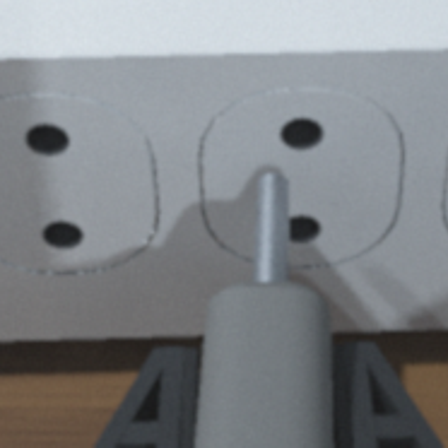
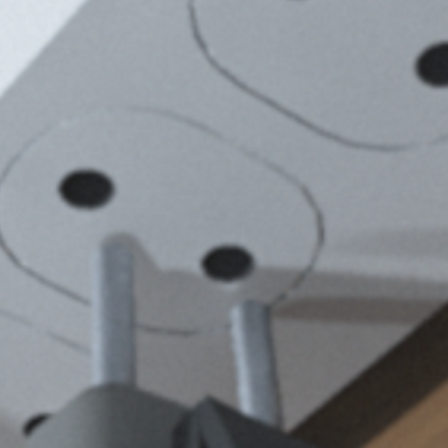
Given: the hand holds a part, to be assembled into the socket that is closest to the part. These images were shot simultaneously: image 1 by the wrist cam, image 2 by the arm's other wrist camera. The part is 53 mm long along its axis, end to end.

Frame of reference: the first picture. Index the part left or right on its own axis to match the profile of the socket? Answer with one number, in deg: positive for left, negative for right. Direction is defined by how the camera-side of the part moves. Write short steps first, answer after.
Across its tip, its midline runs from [260, 221] to [288, 222]
Matched to the socket, that would run from [260, 221] to [288, 222]
So it's rolled about 0°
So: 0

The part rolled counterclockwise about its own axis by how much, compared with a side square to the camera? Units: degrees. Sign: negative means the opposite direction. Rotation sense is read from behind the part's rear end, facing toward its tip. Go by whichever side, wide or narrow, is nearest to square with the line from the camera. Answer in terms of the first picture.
2

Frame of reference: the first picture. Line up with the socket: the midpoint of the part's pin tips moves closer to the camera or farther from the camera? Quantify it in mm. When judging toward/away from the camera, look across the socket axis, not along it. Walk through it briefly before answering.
The first picture: tip at [274, 221], socket at [301, 183]
The second picture: tip at [182, 281], socket at [158, 227]
Let g be the gap along the axis, d the offset away from the first picture's camera, and s the offset to the right in the first picture
s ≈ -4.2 mm
In the first picture it looks 5.1 mm out along the axis: 0.73 g + 0.68 d + 0.01 s = 5.1
In the second picture it looks 2.7 mm across the axis (right is positive): 0.83 d + 0.56 s = 2.7
Solving: g = 1.4 mm, d = 6.1 mm
So: Closer, 6.1 mm

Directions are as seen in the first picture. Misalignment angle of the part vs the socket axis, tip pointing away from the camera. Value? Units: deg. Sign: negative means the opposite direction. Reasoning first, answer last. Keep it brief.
If it were straight, the part would be seen about 49° from end-on
It's seen about 55° from end-on
Its rear end leans 55 - 49 = 6° farther from the camera, so its tip points closer to the camera
So: -6
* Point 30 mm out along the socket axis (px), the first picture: [314, 381]
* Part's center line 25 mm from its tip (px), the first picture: [268, 397]
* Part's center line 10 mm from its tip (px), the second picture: [188, 365]
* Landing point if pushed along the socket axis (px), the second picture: [182, 272]
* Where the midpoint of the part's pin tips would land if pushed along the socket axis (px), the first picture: [274, 214]

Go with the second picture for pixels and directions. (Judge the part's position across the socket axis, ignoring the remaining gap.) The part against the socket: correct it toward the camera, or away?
toward the camera

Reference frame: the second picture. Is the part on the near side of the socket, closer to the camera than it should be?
No
